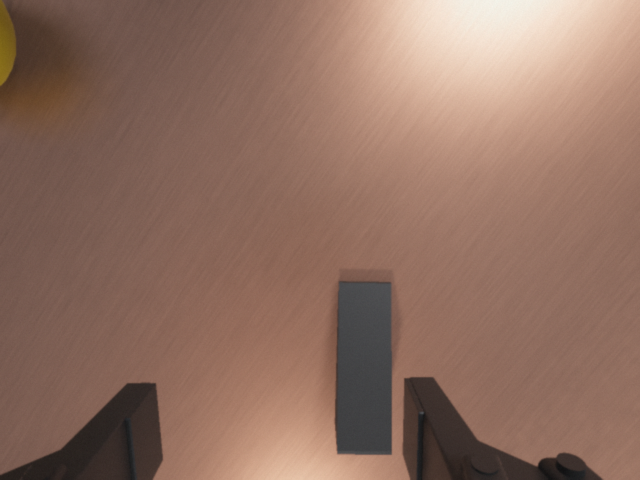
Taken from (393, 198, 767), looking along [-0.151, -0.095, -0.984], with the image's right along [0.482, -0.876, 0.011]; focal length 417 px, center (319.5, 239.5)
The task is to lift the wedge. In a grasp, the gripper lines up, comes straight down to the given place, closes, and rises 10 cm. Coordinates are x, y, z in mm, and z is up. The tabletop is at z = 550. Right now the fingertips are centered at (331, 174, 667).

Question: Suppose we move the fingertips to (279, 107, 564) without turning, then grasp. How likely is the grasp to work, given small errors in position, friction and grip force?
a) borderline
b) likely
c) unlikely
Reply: b

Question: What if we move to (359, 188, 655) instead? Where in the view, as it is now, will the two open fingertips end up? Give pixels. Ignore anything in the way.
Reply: (173, 291) and (402, 287)

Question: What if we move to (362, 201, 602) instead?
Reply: (189, 230) and (349, 228)

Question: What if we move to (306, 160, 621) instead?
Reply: (209, 414) and (375, 411)

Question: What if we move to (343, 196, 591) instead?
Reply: (189, 269) and (338, 266)
